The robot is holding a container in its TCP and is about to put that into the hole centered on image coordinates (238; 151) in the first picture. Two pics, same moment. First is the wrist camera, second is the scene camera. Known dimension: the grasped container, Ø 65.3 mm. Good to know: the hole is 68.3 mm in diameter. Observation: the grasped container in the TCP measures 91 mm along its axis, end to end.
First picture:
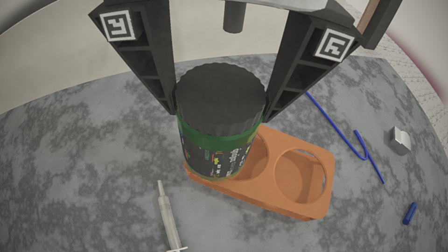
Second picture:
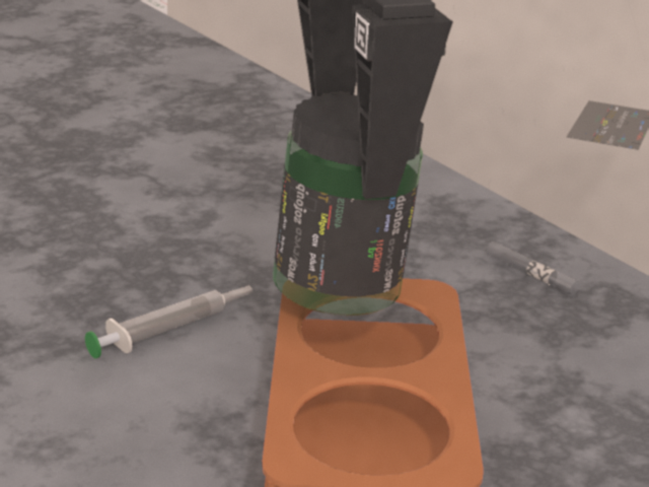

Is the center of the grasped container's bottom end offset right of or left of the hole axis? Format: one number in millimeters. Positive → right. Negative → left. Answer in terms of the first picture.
-25
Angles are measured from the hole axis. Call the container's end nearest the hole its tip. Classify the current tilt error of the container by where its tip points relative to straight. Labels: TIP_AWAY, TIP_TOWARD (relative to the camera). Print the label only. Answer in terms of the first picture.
TIP_TOWARD
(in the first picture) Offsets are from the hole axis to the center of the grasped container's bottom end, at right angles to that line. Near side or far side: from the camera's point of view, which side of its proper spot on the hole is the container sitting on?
Near side
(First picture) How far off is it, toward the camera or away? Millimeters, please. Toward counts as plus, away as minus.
+13 mm
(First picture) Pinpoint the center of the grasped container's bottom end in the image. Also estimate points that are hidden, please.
(215, 152)
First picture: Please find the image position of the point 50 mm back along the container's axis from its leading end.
(217, 124)
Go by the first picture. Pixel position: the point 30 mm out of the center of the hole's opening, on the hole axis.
(243, 138)
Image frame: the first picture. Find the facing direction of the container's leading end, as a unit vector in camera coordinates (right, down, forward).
[-0.09, 0.59, 0.80]
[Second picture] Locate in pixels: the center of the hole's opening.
(370, 327)
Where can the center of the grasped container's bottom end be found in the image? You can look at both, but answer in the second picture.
(336, 284)
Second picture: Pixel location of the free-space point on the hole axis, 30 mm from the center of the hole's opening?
(373, 274)
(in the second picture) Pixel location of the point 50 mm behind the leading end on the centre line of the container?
(348, 195)
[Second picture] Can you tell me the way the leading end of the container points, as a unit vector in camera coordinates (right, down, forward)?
[-0.11, 0.89, 0.44]
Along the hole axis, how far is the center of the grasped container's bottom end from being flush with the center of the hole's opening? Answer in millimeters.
11 mm
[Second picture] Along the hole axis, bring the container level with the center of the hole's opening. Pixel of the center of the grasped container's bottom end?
(335, 303)
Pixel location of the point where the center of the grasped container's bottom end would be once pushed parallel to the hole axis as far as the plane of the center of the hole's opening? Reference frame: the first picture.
(214, 156)
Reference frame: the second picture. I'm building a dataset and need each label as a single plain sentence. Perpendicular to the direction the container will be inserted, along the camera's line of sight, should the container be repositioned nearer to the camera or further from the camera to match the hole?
It should be repositioned nearer to the camera.
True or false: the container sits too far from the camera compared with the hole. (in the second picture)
True
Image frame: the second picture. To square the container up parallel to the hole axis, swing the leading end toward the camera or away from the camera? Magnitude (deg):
away, 1°
